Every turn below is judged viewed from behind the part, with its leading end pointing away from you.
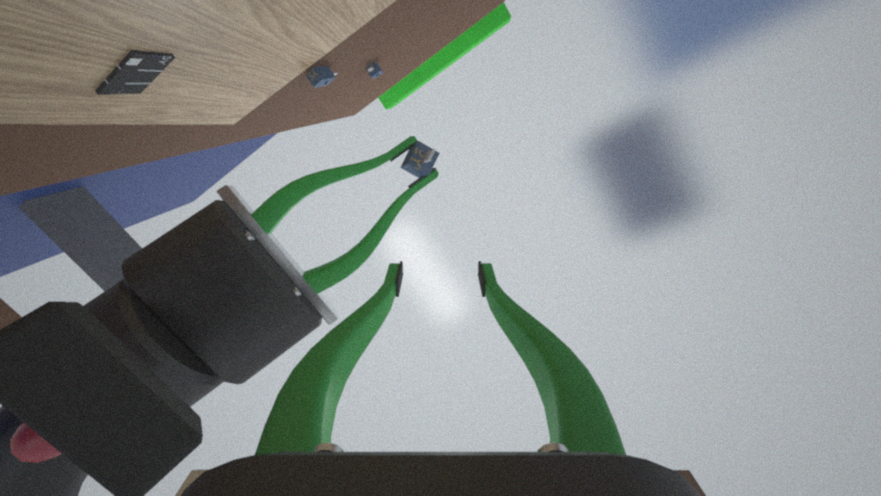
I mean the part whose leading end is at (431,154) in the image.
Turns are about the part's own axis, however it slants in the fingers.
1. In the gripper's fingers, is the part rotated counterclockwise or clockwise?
Clockwise
